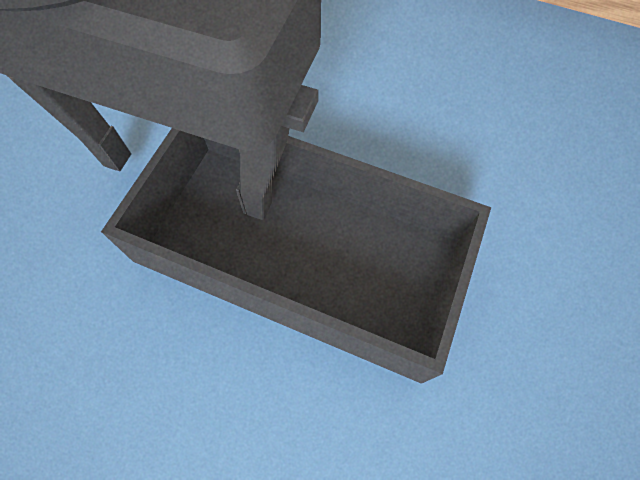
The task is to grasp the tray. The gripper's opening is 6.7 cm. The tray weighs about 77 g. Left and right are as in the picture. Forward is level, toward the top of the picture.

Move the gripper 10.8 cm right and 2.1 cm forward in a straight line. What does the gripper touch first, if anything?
The tray
